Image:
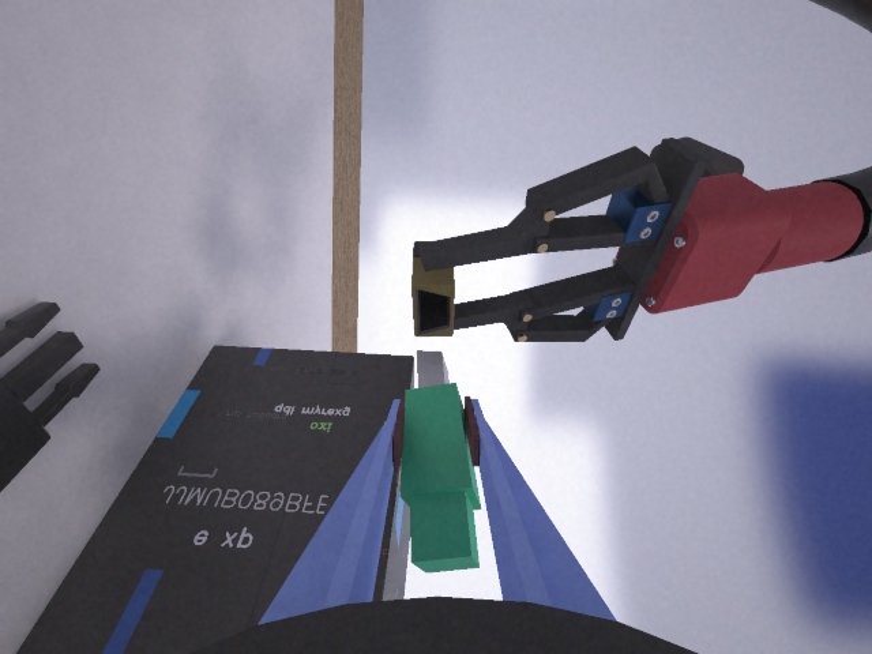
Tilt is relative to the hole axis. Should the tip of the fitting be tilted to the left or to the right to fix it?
The tip should be tilted to the right.

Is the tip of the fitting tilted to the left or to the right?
The tip is tilted to the left.

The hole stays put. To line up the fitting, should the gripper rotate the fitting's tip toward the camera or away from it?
Rotate the tip 5° away from the camera.

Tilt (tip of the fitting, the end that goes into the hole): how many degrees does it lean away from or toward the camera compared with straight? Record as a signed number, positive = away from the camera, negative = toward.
-5°

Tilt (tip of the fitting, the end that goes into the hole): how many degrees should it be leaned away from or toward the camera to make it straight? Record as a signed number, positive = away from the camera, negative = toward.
5°

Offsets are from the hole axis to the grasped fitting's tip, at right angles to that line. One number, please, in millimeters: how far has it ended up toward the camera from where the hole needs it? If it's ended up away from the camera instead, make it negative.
-10.2 mm

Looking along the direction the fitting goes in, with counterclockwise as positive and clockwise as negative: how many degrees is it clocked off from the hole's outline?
11°
